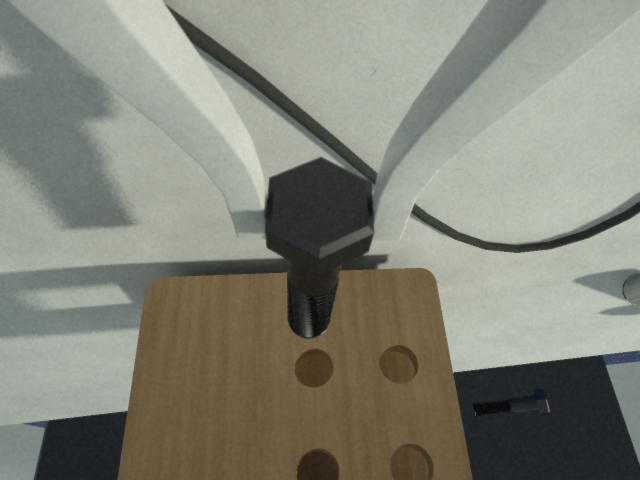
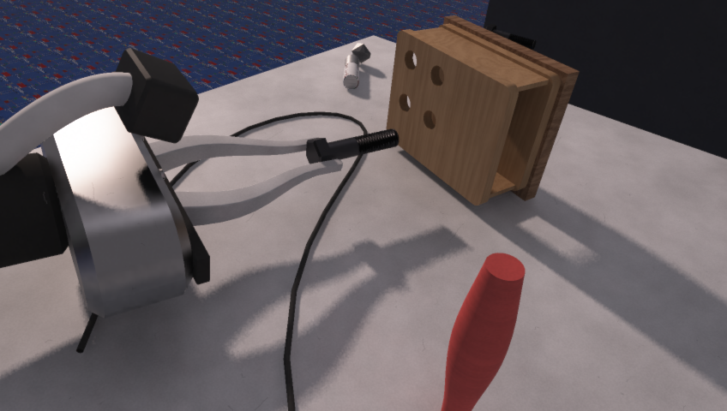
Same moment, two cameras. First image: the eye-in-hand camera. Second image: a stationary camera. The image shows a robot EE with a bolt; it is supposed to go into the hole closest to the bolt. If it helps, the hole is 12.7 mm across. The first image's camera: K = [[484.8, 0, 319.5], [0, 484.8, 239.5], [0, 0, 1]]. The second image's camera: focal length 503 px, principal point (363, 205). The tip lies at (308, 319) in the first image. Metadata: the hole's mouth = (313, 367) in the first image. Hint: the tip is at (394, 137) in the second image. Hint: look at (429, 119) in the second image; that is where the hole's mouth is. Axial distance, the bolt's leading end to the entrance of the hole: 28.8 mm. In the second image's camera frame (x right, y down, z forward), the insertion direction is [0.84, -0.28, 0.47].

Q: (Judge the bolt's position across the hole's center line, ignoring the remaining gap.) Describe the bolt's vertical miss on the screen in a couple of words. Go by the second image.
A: Too far down
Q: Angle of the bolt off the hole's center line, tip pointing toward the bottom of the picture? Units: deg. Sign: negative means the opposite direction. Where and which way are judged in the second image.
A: 2
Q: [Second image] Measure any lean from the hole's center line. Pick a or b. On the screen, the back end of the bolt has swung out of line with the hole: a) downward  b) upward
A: b
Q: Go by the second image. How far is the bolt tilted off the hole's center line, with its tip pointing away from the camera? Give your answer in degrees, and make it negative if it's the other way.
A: -2
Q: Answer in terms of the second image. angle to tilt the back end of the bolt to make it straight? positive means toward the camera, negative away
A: +2°
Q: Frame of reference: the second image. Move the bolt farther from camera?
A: No
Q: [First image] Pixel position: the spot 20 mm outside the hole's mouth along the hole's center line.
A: (313, 348)
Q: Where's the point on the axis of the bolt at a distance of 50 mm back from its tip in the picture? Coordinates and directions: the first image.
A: (318, 224)
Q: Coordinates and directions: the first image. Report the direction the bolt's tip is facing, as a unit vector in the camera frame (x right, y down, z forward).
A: [-0.06, 0.50, 0.87]
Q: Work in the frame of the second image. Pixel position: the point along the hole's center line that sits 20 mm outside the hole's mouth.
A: (405, 126)
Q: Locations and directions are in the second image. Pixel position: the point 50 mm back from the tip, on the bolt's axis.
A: (324, 153)
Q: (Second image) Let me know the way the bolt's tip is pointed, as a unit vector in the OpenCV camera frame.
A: [0.86, -0.25, 0.45]
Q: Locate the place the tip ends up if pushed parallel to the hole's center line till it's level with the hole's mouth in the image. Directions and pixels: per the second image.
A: (429, 128)
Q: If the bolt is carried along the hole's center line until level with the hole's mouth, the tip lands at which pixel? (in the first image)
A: (309, 350)
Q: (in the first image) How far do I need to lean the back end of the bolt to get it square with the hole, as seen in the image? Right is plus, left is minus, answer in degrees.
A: -3°
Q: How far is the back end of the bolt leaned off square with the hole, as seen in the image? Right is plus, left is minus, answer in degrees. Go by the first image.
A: 3°
